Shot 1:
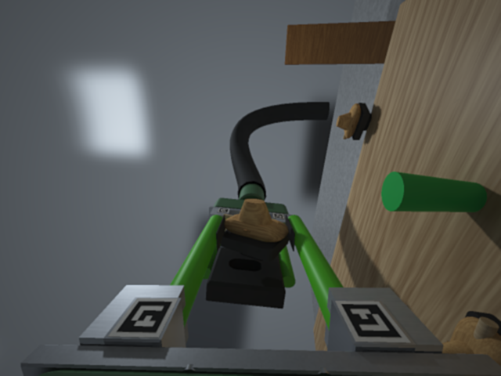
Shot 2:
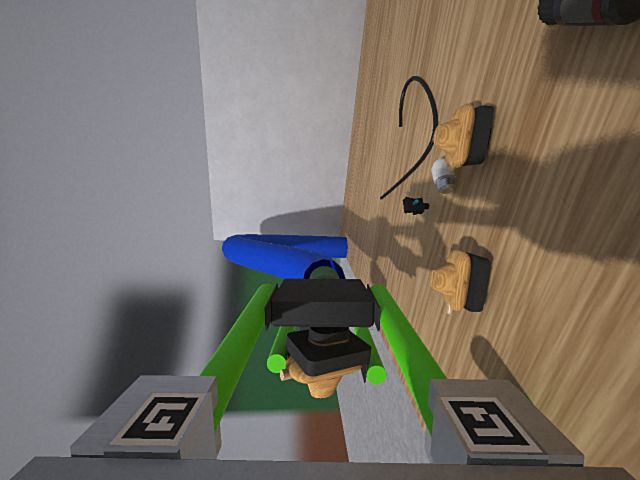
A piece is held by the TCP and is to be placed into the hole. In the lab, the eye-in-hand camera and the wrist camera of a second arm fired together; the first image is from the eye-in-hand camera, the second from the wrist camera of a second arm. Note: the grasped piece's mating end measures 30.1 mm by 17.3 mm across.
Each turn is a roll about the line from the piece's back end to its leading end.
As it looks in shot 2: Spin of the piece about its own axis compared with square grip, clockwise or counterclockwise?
Counterclockwise
